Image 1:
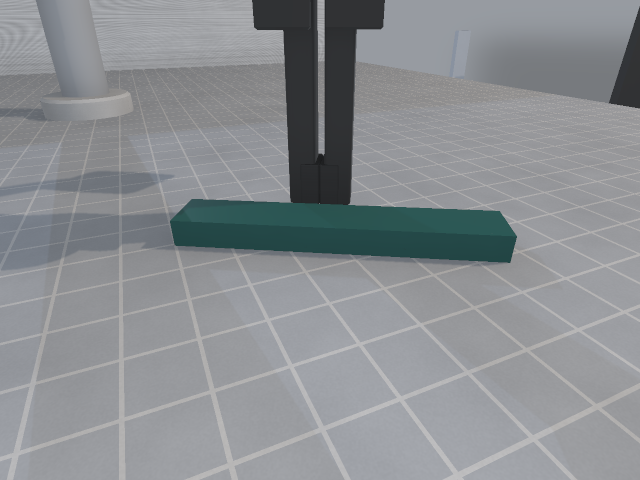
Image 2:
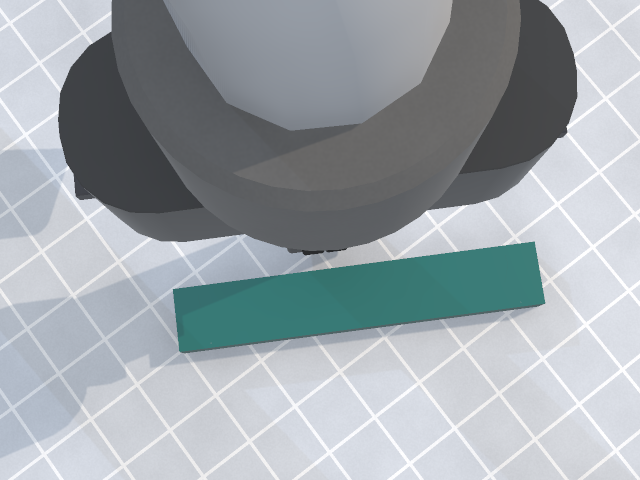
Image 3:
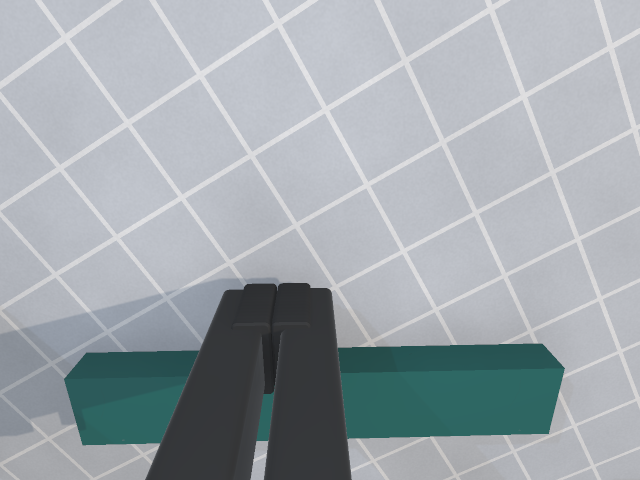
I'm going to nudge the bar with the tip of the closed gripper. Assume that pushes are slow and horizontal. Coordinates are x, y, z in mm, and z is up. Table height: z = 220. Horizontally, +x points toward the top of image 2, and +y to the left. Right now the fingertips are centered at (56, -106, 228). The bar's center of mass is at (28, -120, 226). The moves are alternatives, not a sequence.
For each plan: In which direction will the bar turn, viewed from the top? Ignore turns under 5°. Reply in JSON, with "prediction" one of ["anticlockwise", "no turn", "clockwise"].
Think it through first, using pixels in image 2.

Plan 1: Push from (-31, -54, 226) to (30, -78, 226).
Center of mass: (358, 297)
Path: (193, 445) to (253, 291)
Looking along the push, its line passes 41 mm left of the center of mass.
Pushing on the left turns it clockwise.
Answer: {"prediction": "clockwise"}

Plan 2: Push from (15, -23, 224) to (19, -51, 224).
Center of mass: (358, 297)
Path: (119, 329) to (188, 319)
The line of the push goes through the center of mass.
That leaves almost no lever to turn it.
Answer: {"prediction": "no turn"}

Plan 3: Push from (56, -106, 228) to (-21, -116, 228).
Center of mass: (358, 297)
Path: (322, 228) to (347, 419)
Looking along the push, its line passes 11 mm right of the center of mass.
Pushing on the right turns it counterclockwise.
Answer: {"prediction": "anticlockwise"}
